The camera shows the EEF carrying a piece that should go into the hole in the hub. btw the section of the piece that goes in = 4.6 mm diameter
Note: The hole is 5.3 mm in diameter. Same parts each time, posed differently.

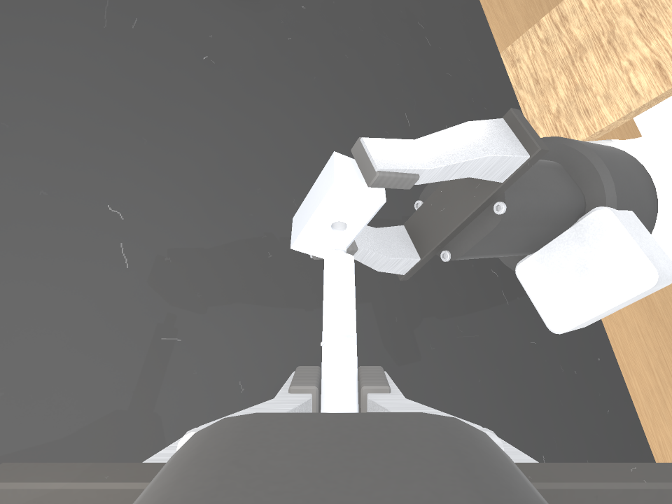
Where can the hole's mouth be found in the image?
x=339, y=227
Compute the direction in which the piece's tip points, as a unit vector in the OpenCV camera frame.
[0.00, -0.79, 0.62]

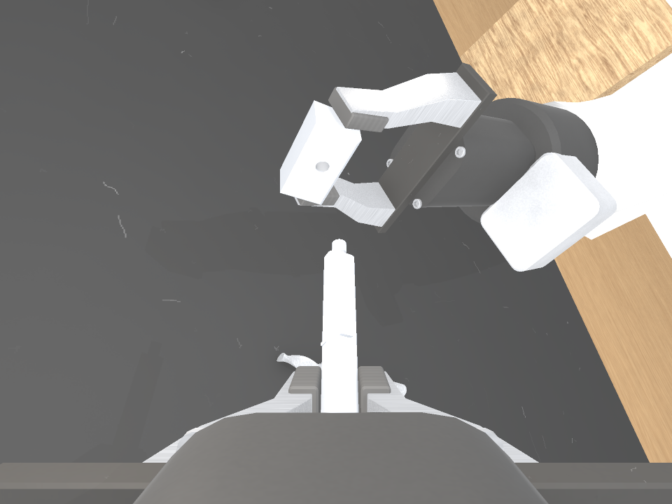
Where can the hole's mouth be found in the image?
x=322, y=167
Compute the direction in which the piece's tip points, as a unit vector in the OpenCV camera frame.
[0.00, -0.79, 0.62]

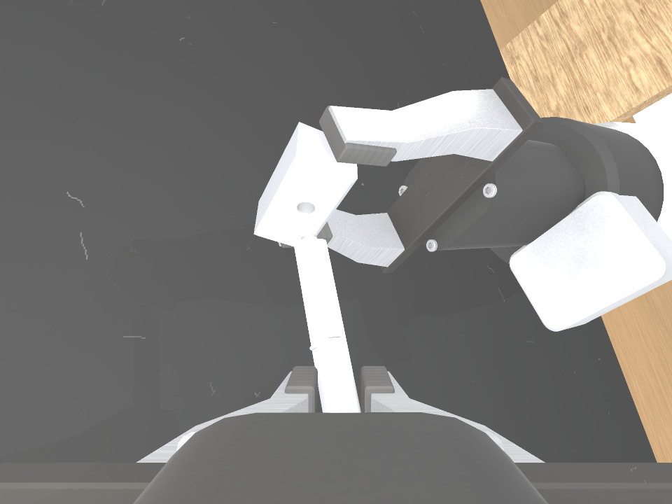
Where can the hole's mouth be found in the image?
x=305, y=208
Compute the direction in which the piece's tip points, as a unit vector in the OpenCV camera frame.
[-0.19, -0.91, 0.38]

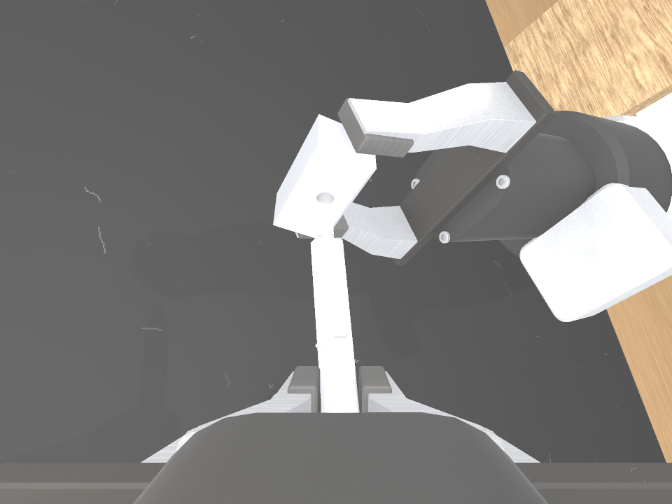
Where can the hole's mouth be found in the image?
x=325, y=199
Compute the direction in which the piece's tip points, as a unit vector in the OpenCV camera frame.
[-0.08, -0.92, 0.39]
